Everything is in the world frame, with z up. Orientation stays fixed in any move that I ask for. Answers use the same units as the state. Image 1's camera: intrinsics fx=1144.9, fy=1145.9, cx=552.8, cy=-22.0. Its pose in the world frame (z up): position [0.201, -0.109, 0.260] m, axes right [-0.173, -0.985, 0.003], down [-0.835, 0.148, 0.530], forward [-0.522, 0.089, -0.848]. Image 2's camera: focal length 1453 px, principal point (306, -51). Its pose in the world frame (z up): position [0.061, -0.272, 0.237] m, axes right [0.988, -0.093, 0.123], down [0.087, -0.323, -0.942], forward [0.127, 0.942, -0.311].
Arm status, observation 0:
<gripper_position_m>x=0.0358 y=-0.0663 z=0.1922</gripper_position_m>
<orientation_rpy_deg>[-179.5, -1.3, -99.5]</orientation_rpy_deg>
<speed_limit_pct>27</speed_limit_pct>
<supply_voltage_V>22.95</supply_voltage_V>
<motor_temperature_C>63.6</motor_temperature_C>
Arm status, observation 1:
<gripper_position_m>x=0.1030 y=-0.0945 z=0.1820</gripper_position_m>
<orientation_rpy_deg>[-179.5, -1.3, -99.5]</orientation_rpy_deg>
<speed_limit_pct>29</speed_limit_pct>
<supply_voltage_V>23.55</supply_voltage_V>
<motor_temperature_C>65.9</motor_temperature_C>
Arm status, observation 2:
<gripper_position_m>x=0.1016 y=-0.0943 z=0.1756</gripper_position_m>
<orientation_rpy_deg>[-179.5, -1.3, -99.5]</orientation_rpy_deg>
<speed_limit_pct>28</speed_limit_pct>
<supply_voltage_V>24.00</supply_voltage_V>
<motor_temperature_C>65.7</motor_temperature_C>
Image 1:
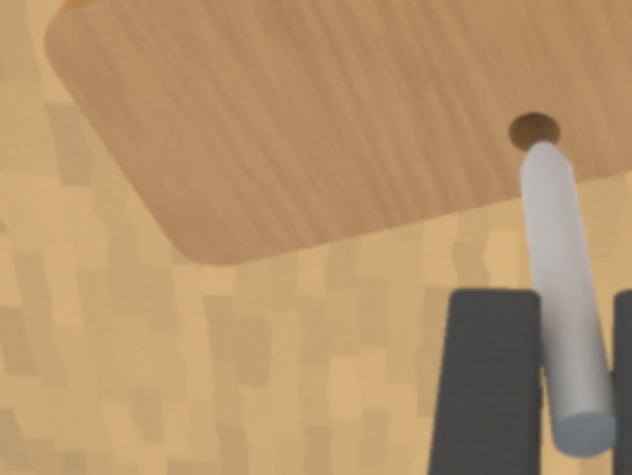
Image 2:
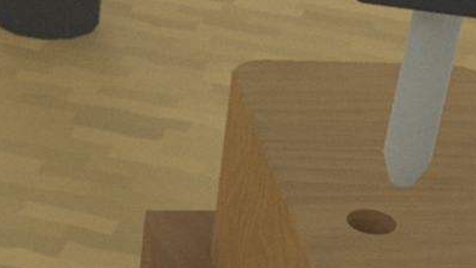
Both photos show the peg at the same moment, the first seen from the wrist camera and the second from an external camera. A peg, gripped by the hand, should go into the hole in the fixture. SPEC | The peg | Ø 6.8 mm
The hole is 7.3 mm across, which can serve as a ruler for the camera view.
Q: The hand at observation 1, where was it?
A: x=0.1030 y=-0.0945 z=0.1820

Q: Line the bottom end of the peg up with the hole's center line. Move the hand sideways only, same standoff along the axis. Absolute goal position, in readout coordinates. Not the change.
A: x=0.0986 y=-0.0925 z=0.1756

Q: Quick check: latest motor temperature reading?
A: 65.7 C
